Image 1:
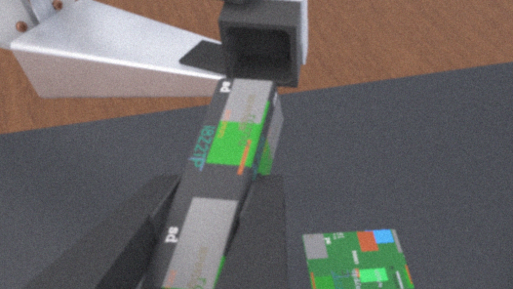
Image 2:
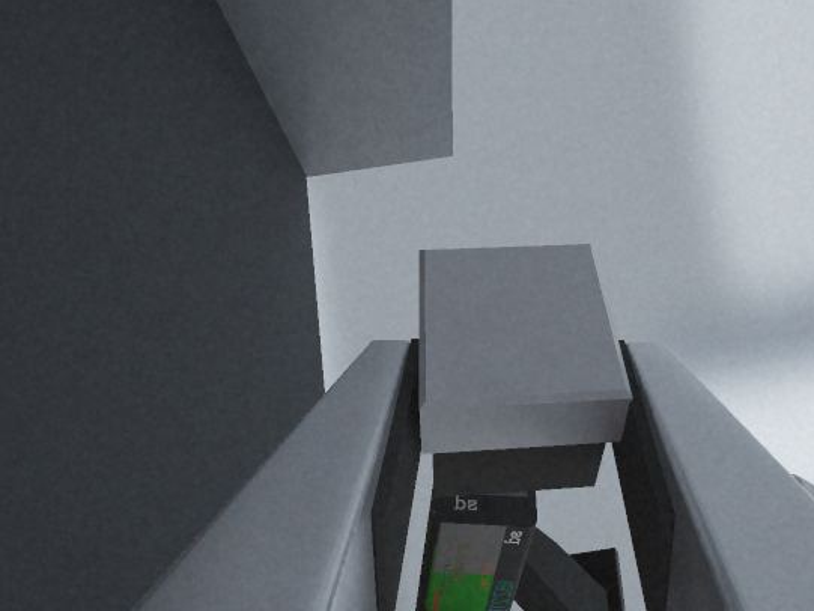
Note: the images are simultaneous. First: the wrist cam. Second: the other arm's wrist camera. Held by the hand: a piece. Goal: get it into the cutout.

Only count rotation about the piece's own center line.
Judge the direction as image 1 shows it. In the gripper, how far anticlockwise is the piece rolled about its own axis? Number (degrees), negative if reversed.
0
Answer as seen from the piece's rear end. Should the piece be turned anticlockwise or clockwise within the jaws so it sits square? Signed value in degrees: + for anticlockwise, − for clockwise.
0
